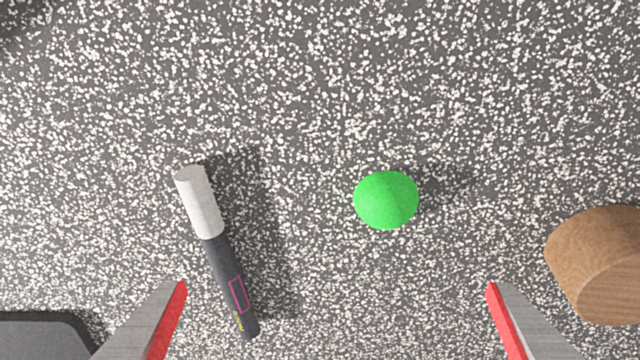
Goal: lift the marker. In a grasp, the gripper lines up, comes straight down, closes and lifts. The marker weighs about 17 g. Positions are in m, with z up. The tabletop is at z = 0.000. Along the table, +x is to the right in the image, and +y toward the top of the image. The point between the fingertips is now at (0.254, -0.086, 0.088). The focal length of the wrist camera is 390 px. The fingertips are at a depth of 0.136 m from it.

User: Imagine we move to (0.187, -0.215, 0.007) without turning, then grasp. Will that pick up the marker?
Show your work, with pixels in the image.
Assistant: Open fingertips: (165, 314) and (310, 315)
Their height above the table: 0.007 m
Way in: clear.
The fingers overlap it by 0.009 m from their tips.
Width at the pads: 0.016 m
Once gripped, the pads press on it head-on.
Weight: about 17 g
Center of mass: (224, 264), 0.053 m horizontally from the middle of where it's gripped
The pads can hold that.
Answer: Yes.

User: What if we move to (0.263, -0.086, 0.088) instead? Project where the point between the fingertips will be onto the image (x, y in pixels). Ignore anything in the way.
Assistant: (361, 287)

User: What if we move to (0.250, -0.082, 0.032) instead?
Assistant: (327, 183)

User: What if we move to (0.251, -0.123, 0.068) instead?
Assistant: (327, 307)

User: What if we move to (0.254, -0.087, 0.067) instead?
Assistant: (334, 248)

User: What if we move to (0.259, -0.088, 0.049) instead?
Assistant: (346, 218)

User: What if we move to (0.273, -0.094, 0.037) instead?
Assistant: (376, 211)
